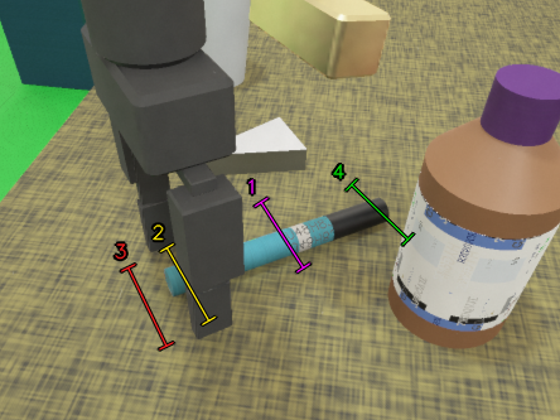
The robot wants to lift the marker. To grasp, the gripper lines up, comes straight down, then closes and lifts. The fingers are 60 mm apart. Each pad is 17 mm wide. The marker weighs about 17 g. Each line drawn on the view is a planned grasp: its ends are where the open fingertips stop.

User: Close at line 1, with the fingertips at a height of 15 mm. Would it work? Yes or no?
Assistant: No
